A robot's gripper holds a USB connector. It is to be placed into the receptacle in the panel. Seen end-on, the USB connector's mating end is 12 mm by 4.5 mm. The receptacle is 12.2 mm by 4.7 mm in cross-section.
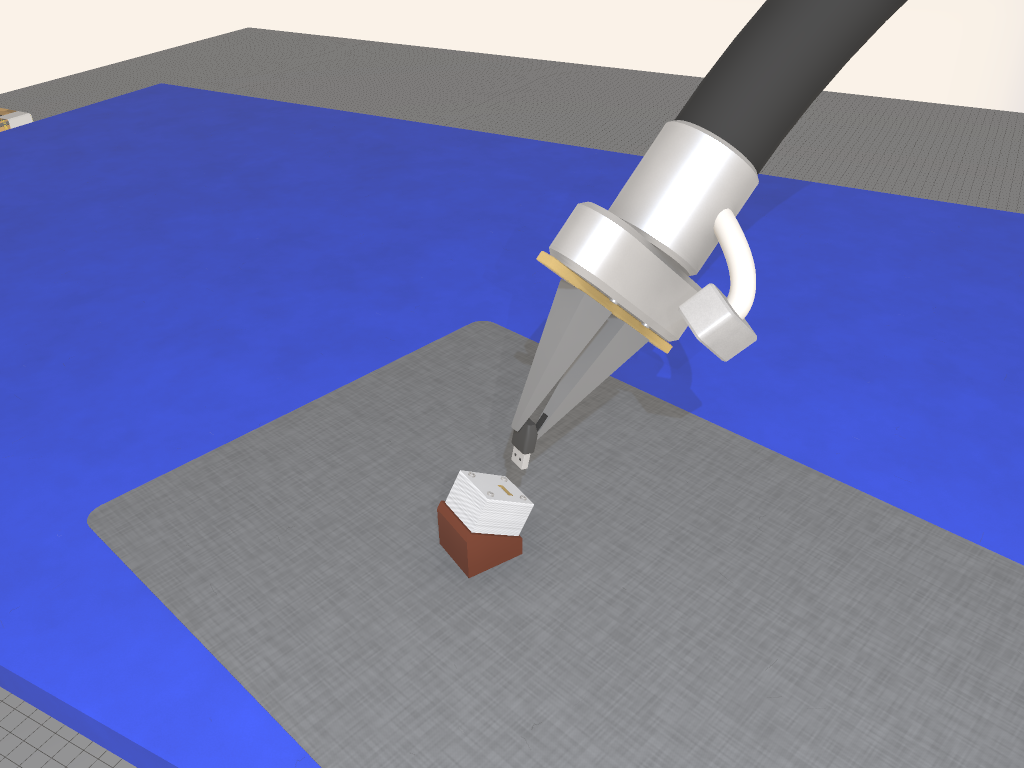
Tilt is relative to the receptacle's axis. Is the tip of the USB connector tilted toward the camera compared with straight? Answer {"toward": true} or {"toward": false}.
{"toward": false}
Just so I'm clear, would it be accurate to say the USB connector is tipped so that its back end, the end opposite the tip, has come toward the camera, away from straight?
Yes
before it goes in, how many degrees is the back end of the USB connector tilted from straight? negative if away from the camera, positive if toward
+15°
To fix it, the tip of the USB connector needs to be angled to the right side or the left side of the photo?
It needs to be angled to the left side.
